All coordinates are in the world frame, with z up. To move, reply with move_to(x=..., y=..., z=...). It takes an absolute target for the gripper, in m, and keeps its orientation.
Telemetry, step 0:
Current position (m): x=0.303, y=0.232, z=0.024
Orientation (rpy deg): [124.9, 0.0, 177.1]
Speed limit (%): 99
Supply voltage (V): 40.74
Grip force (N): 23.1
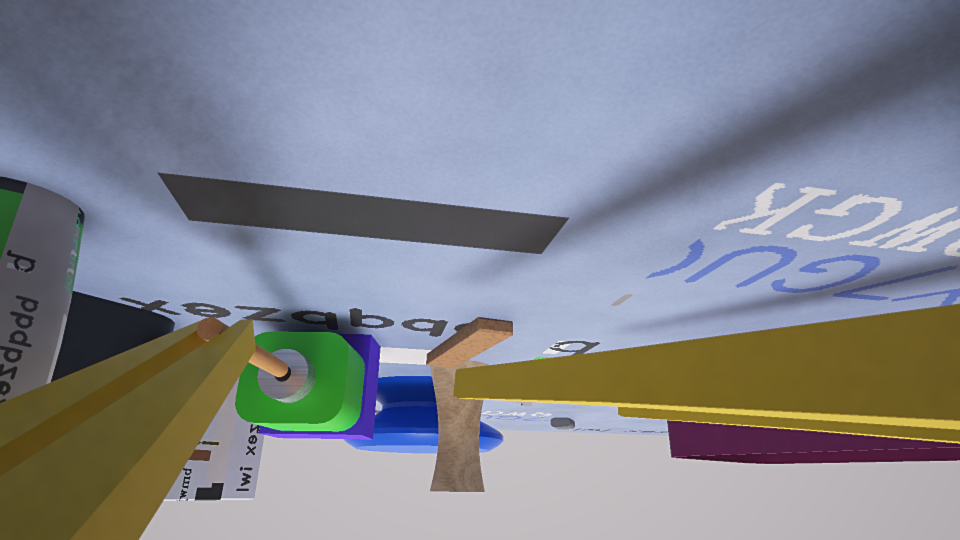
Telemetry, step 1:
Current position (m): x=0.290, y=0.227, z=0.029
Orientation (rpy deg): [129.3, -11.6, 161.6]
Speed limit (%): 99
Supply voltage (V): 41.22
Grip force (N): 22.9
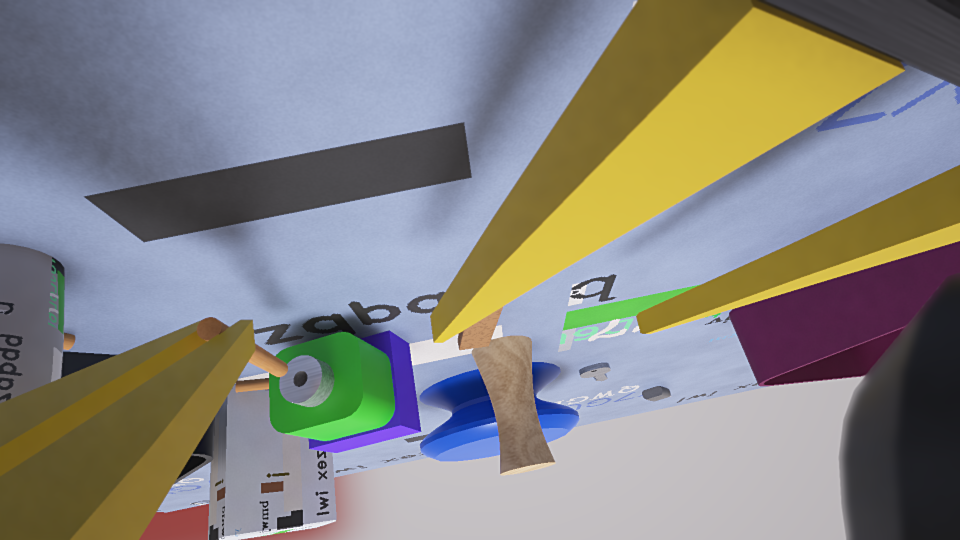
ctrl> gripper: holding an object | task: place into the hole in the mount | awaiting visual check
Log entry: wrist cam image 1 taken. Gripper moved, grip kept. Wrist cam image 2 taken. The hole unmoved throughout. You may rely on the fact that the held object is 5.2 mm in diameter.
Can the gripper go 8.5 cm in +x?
move_to(x=0.375, y=0.227, z=0.029)

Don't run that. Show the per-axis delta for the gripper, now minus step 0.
x=-0.013, y=-0.005, z=0.005

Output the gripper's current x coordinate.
0.290 m

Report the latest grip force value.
22.9 N
